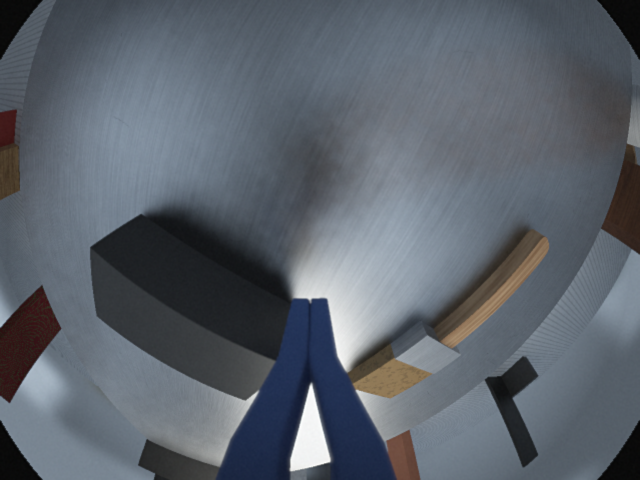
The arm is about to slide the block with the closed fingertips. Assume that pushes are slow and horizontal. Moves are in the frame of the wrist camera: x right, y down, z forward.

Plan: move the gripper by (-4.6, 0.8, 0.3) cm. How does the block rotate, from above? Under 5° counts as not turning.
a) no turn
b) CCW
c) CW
c

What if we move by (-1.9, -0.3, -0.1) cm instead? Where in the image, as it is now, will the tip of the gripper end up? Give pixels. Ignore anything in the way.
(263, 309)
